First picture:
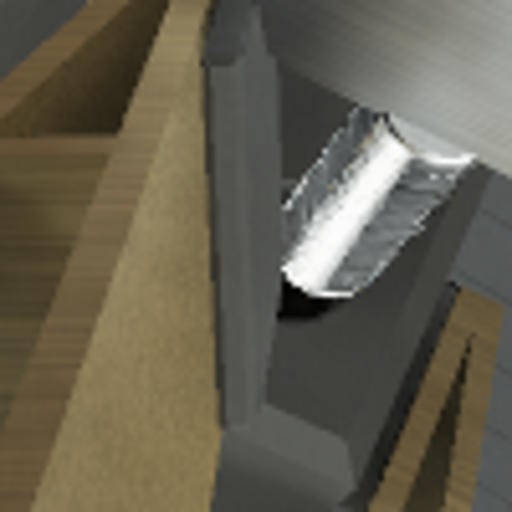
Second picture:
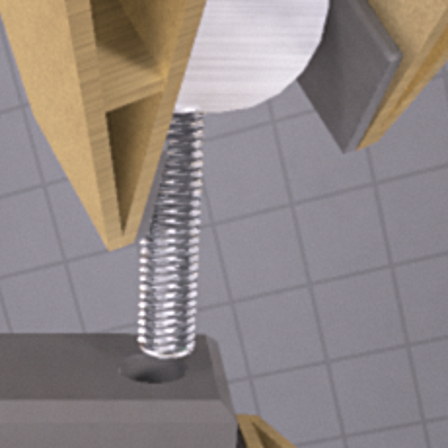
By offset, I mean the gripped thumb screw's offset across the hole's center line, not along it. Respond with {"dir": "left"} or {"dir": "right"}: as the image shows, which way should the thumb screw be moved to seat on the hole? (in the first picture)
{"dir": "left"}
